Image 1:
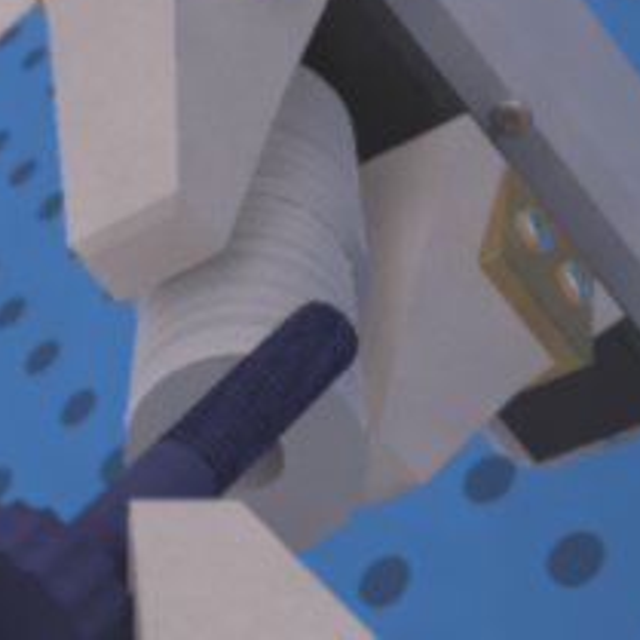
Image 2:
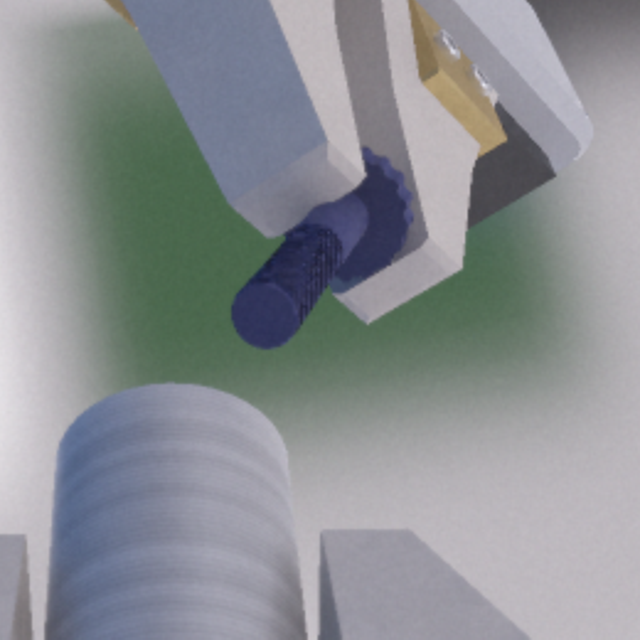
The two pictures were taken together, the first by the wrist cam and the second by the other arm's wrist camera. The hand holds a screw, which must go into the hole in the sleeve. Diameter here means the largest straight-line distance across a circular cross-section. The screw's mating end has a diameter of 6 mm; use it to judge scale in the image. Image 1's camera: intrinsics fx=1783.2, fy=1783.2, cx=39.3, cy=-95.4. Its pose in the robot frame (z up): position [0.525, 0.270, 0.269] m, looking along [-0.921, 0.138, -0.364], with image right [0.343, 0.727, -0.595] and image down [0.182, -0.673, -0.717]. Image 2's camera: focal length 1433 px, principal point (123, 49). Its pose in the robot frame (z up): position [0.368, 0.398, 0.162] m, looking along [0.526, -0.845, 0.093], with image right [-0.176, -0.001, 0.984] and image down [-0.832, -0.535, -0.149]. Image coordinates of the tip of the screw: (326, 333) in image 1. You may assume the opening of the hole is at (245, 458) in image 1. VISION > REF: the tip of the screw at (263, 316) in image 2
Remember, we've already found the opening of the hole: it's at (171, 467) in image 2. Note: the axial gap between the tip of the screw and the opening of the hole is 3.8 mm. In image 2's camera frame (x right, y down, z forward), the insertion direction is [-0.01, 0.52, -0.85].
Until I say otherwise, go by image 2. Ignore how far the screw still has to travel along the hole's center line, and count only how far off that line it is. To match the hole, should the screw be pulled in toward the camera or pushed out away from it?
Pushed out
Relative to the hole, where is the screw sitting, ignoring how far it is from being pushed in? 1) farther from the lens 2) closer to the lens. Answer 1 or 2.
2
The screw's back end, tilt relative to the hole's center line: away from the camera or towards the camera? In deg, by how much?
away, 25 deg
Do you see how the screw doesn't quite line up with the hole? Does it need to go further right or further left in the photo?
It needs to go further left.
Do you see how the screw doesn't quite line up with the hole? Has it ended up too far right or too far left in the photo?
It's ended up too far right.
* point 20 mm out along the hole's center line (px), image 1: (243, 629)
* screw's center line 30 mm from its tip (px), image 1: (109, 546)
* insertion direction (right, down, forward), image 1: [0.12, -0.34, 0.93]
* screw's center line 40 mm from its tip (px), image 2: (347, 209)
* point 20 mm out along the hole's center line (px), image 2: (167, 312)
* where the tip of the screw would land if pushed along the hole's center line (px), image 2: (267, 348)
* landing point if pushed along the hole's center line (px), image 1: (325, 306)
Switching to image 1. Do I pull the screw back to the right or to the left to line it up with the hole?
left
